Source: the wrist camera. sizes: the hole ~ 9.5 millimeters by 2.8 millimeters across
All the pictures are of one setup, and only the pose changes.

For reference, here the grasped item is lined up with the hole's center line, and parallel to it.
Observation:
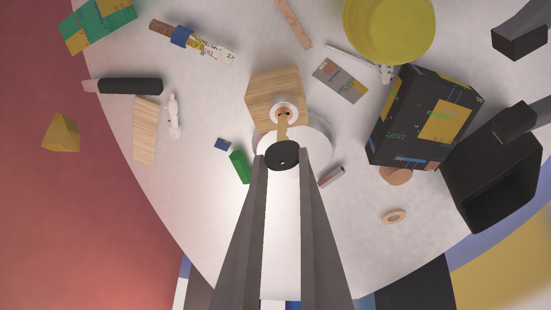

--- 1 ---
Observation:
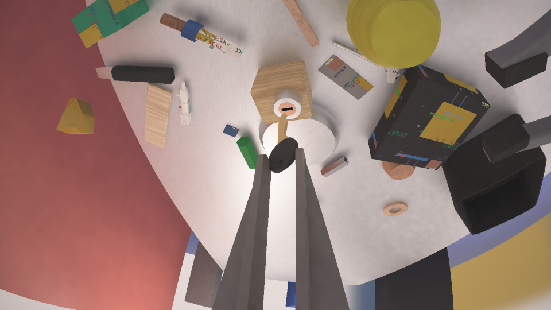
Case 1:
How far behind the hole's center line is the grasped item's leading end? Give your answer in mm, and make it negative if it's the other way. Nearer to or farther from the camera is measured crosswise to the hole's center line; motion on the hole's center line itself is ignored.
-2.6

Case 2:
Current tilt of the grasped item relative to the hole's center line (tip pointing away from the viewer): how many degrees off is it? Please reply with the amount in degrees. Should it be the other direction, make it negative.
5

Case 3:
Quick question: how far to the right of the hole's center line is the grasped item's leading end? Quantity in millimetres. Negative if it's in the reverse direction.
-2.2

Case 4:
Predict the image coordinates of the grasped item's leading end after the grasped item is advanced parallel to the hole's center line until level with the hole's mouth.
x=284, y=106

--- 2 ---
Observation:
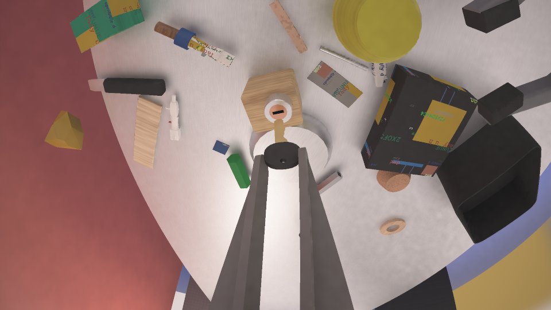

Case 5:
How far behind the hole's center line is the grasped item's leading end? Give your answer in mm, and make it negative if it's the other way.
2.9

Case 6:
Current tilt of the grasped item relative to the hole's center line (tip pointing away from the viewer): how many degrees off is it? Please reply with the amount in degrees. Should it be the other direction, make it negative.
3

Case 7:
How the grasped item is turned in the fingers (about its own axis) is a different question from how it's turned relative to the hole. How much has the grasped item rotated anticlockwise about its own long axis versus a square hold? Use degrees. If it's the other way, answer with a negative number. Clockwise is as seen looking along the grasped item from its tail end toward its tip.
-10

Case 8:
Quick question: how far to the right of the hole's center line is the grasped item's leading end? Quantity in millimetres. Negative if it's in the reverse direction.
1.7

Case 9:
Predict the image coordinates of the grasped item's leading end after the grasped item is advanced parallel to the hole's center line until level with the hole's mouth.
x=279, y=115
